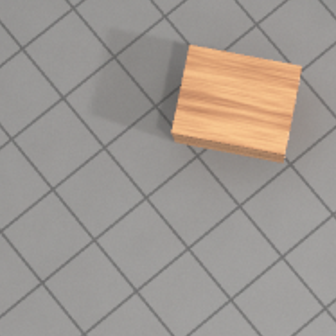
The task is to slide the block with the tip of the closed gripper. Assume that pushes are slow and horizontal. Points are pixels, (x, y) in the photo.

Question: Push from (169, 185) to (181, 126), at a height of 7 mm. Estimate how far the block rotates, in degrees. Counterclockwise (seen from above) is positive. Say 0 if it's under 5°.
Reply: -19
